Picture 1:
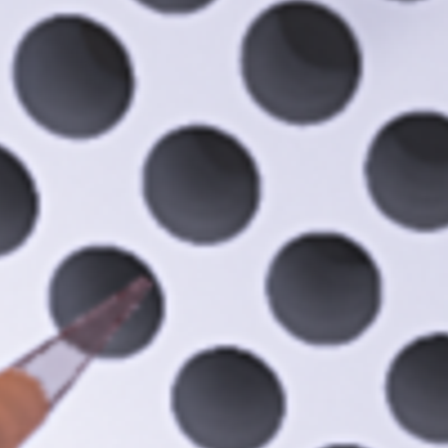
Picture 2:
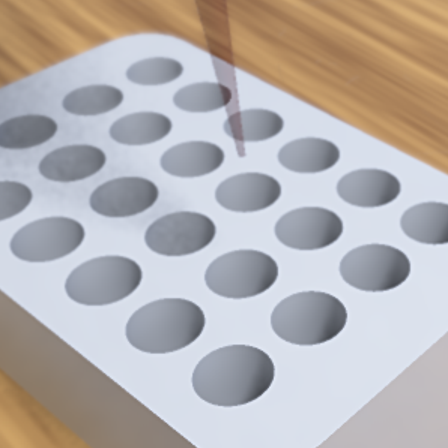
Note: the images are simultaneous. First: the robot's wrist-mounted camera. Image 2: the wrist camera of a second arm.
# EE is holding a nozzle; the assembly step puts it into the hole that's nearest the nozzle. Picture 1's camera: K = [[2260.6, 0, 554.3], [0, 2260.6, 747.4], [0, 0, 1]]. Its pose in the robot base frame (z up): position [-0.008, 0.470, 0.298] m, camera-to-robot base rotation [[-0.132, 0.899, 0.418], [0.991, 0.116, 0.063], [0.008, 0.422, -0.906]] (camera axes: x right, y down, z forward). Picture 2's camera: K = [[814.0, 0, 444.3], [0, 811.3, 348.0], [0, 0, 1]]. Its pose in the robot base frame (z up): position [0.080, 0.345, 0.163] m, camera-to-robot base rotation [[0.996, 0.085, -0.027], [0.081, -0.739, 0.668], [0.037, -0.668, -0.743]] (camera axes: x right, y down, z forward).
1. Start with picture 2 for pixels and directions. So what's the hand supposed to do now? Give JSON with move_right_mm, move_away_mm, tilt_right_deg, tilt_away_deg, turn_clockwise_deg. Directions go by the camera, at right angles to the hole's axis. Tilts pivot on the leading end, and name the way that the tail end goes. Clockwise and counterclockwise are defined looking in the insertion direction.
{"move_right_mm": -3.4, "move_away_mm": 2.8, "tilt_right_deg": 1, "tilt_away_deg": 6, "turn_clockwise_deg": 0}
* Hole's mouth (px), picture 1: [201, 185]
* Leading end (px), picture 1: [145, 283]
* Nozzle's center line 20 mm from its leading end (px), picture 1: [83, 340]
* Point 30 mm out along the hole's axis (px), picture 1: [155, 252]
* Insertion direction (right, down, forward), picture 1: [-0.01, -0.42, 0.91]
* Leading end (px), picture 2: [241, 155]
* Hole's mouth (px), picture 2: [241, 273]
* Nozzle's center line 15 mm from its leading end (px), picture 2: [223, 65]
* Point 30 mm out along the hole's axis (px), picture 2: [210, 116]
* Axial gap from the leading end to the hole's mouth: 24.9 mm
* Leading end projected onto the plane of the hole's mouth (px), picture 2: [264, 281]
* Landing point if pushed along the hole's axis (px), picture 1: [184, 224]

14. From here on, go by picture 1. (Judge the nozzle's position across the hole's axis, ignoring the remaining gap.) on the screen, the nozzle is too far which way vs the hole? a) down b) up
a

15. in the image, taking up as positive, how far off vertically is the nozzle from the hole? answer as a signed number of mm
-3.9 mm
